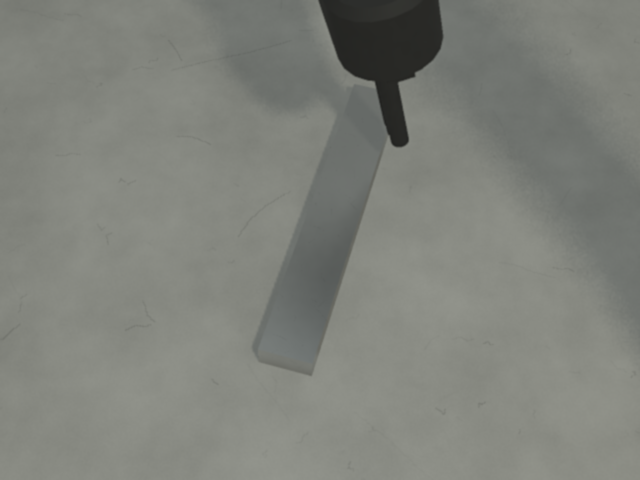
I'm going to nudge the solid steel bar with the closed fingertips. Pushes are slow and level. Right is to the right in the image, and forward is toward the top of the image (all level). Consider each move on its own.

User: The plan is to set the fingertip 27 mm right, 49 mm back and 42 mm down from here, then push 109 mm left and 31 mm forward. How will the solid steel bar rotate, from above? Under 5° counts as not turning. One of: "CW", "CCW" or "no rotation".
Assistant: CCW

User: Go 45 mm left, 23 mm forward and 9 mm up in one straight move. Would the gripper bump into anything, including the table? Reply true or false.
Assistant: false

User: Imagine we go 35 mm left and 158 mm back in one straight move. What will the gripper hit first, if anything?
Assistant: Nothing

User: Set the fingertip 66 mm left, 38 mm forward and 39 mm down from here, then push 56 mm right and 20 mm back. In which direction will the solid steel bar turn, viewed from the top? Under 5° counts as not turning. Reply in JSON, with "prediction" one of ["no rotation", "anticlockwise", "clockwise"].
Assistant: {"prediction": "clockwise"}

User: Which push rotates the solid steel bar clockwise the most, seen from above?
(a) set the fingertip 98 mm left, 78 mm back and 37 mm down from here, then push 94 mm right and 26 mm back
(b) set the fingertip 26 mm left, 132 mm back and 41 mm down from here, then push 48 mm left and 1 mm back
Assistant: (b)
